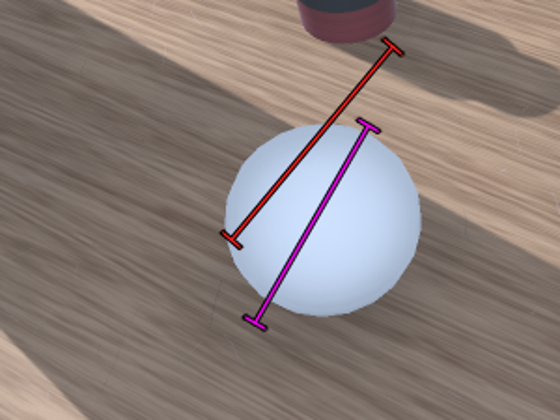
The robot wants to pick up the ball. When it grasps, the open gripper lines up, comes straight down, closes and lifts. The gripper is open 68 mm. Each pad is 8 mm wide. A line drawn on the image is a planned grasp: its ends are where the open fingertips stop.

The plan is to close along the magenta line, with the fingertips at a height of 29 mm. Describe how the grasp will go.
It's held firmly, and lifts cleanly.
